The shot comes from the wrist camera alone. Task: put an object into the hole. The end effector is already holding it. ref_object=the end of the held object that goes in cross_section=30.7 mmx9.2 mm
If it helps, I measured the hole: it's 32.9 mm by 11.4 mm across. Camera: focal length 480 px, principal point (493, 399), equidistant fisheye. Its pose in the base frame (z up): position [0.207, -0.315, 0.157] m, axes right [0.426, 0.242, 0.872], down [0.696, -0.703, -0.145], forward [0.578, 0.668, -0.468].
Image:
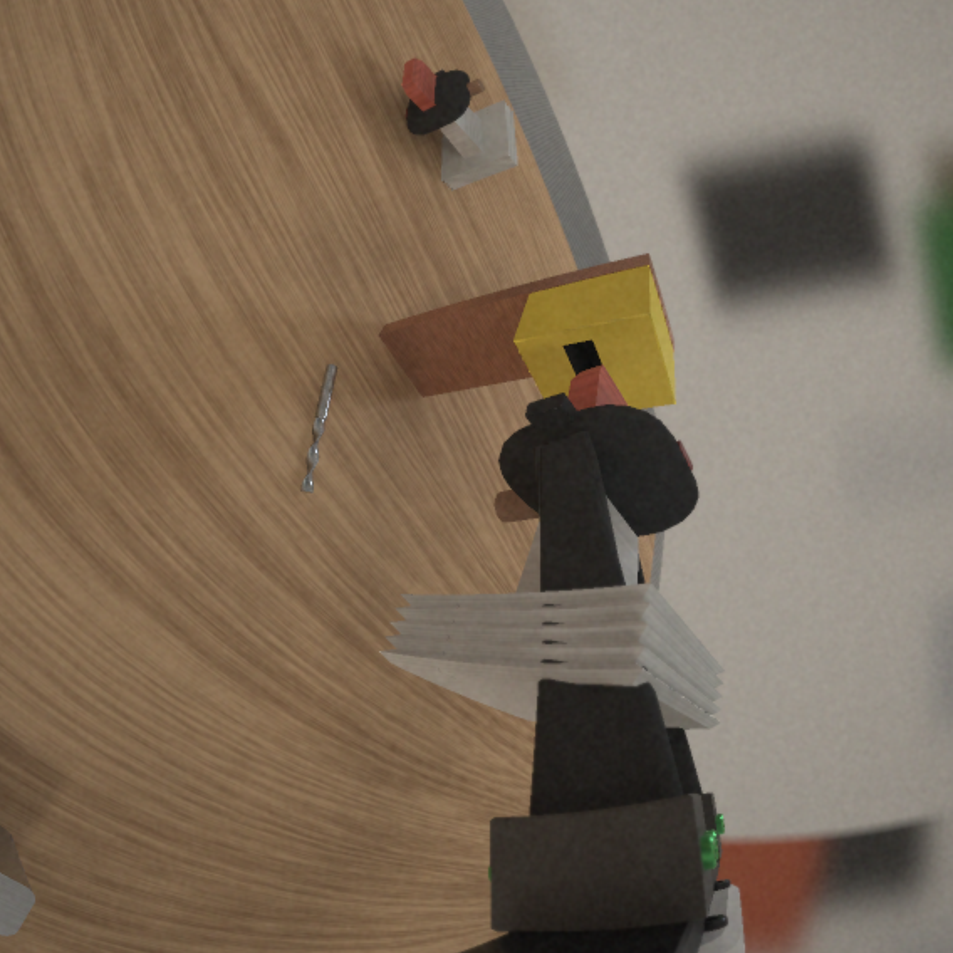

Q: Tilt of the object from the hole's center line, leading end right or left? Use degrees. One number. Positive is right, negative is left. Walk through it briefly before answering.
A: Leading end at (609, 395)
20 mm back along its center line: (604, 445)
If it were straight, that would be at (604, 445)
The difference has a component of 0.7 px right
At about 3.53 px/mm, that's 0.7 / 3.53 = 0.2 mm
Its tail end leans asin(0.2 / 20) = 1° that way, so its leading end points left
Final answer: -1
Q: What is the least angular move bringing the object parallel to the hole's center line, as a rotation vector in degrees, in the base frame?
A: [1, 0, 0]
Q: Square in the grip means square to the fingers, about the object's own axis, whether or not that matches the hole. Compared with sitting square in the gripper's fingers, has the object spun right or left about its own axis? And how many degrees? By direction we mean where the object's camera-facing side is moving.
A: Left, 9°
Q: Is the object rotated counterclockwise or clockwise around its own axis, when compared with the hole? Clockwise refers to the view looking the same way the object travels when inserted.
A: Counterclockwise
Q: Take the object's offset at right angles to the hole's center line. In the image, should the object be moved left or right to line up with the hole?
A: Left
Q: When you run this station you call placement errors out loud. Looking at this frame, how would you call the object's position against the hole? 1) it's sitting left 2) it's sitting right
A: 2
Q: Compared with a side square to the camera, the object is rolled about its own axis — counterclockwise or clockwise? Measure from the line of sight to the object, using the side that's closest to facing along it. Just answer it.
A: Counterclockwise
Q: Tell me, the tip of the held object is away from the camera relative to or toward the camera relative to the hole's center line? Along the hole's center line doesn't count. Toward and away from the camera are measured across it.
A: Toward
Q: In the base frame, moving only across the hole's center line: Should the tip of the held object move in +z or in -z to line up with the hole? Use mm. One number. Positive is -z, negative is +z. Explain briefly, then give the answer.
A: Move right ≈ -7.0 mm, along [0.38, 0.00, 0.93]
Move away from the camera ≈ 18.0 mm, along [0.93, 0.00, -0.38]
z: -7.0 × 0.93 + 18.0 × -0.38 = -13.4 mm
Final answer: 13.4
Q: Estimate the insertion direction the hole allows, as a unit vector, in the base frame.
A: [0.00, 1.00, 0.00]
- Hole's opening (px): (591, 376)
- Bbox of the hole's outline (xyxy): [562, 339, 617, 408]
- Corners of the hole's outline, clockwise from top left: (562, 345), (592, 339), (617, 404), (590, 408)
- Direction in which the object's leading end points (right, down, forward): [0.23, -0.70, 0.67]
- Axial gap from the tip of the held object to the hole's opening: 27.3 mm
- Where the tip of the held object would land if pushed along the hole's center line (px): (615, 341)
